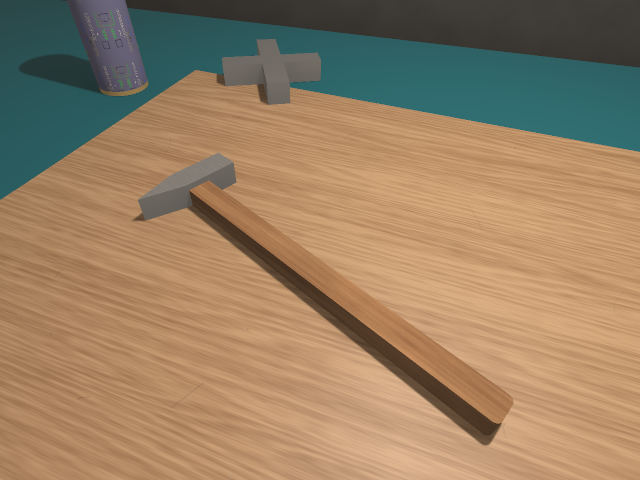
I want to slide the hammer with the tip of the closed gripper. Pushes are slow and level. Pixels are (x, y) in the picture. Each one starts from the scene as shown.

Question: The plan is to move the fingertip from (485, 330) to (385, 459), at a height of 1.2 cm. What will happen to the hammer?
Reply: It slides, and turns clockwise by about 20° (seen from above).

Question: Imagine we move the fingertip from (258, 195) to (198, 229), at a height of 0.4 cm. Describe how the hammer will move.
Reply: It slides, and turns clockwise by about 40° (seen from above).

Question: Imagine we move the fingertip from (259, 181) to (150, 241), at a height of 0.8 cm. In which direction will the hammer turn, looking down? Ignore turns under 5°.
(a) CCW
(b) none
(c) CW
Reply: c

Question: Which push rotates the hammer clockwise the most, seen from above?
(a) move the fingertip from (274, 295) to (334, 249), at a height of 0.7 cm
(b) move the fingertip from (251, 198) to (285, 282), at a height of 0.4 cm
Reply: (b)

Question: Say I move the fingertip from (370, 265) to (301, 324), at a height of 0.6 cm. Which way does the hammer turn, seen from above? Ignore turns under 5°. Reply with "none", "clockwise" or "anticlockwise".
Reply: clockwise
